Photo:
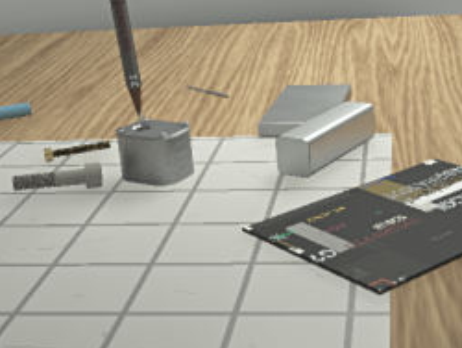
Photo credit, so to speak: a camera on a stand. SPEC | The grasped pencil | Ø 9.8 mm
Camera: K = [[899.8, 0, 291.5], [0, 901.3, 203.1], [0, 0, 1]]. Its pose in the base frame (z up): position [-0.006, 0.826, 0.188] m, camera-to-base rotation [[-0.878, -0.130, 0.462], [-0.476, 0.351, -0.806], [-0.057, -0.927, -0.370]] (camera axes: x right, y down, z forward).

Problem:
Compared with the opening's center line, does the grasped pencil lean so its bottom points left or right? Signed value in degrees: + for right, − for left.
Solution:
4
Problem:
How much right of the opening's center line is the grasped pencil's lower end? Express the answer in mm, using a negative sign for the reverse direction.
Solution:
0
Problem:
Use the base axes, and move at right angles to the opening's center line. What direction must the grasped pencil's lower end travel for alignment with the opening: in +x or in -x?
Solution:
-x
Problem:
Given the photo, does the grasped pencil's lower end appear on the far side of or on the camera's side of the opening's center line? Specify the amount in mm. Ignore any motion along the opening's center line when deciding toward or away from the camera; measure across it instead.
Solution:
Unclear from this view: probably between 10 mm to the camera's side and 7 mm to the far side. A closer look or another angle would help.
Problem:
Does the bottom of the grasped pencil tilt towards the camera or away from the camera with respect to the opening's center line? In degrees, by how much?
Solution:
8° towards
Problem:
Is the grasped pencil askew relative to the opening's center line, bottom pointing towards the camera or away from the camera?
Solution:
Towards
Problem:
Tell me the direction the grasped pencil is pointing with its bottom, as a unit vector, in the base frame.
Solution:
[-0.13, 0.06, -0.99]
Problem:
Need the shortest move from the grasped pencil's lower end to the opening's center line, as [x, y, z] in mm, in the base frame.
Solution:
[-2.2, 2.6, 0.0]
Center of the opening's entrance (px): x=141, y=127
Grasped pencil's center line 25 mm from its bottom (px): x=133, y=82
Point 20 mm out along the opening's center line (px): x=137, y=96
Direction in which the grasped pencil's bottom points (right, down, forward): [0.14, 0.96, 0.25]
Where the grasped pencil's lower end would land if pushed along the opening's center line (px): x=141, y=126
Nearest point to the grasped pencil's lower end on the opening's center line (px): x=141, y=123
